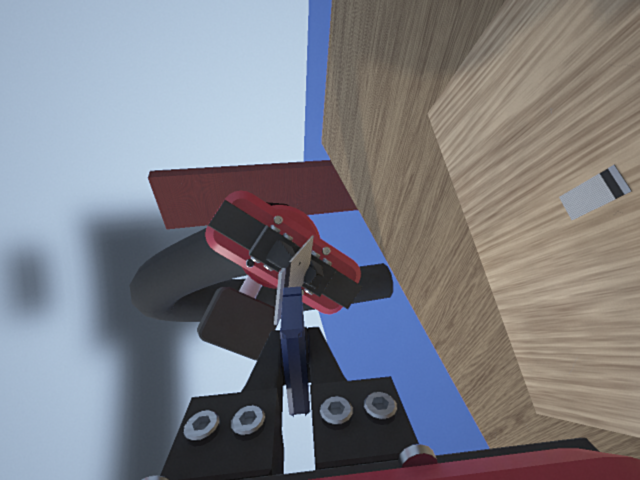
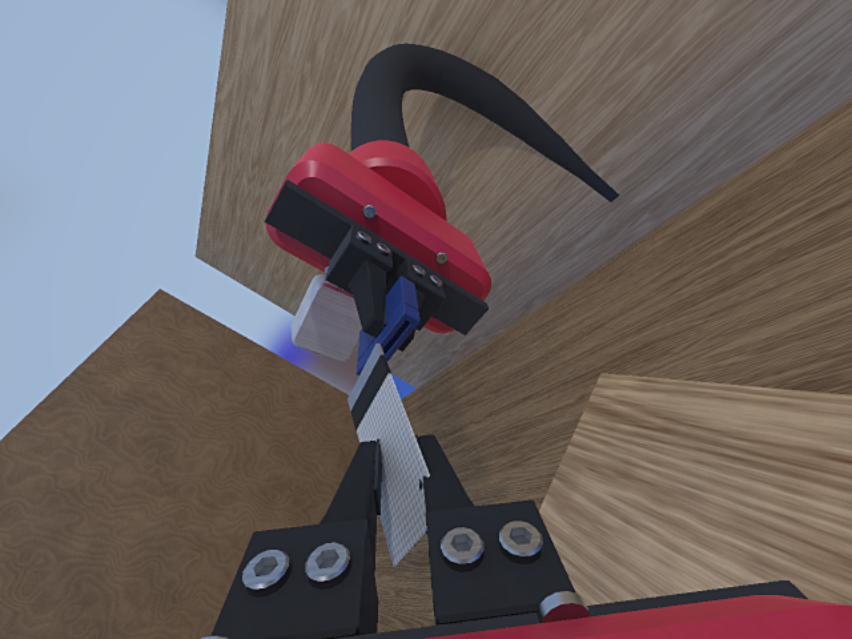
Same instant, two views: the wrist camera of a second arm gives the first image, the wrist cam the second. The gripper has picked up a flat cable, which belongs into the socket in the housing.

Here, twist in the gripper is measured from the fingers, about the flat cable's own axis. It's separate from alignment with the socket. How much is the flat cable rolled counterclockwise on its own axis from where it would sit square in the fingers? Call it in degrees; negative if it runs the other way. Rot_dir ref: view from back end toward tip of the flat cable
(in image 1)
-29
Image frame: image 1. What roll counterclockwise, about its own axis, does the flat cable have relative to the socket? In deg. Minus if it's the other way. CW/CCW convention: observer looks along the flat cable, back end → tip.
11
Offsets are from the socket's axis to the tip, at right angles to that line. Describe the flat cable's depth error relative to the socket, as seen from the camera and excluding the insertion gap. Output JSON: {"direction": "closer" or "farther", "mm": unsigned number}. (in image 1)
{"direction": "closer", "mm": 1.6}
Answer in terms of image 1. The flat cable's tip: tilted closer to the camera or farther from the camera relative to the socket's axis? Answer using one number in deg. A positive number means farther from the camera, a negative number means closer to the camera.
2
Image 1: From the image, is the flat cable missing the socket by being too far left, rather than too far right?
Yes
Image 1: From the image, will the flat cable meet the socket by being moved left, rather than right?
No
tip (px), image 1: [277, 299]
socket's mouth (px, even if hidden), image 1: [295, 322]
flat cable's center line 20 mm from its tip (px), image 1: [295, 275]
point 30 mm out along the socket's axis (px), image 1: [295, 282]
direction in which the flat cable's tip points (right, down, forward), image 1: [-0.24, 0.31, -0.92]
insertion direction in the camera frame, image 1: [0.08, 0.30, -0.95]
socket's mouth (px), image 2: [387, 349]
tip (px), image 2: [362, 372]
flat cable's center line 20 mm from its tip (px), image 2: [383, 438]
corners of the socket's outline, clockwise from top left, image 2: [406, 320], [410, 323], [369, 375], [365, 373]
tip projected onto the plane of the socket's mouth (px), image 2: [364, 345]
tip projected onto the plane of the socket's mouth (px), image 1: [275, 318]
